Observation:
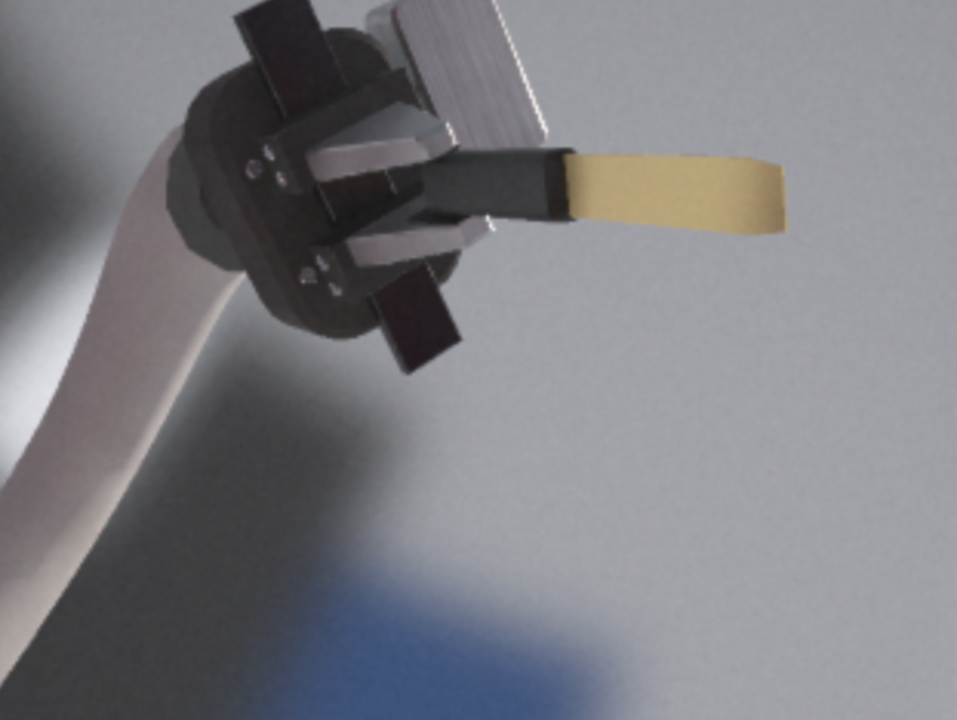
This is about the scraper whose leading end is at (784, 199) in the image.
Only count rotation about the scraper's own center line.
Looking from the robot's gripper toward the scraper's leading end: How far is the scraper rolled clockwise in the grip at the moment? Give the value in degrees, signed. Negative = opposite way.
-18.4
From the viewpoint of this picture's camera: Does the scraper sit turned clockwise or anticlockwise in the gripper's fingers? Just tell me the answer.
clockwise
